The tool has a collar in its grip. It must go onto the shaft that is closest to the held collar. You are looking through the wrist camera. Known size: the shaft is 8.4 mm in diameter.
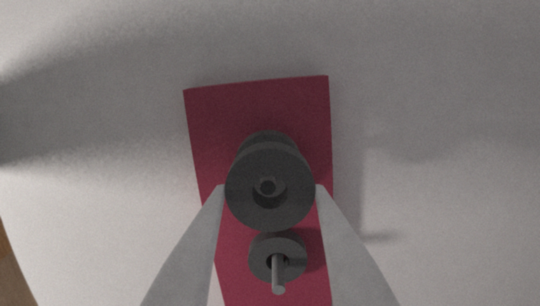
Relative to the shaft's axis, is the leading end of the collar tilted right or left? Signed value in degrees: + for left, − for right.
0
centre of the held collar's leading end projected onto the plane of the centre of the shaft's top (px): (270, 180)
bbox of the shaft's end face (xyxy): [259, 180, 275, 195]
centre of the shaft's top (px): (267, 187)
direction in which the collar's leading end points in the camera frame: [0.00, -0.29, 0.96]
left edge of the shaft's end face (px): (259, 187)
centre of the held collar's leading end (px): (270, 182)
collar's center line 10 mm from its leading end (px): (270, 190)
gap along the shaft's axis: 2 mm
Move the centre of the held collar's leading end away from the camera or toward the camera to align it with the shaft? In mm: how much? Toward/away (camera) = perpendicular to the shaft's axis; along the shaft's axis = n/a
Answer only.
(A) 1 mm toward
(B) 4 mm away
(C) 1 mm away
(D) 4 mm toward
B
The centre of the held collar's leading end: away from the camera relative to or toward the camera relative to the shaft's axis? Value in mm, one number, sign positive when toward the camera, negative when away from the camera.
4
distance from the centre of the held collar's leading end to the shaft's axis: 4 mm
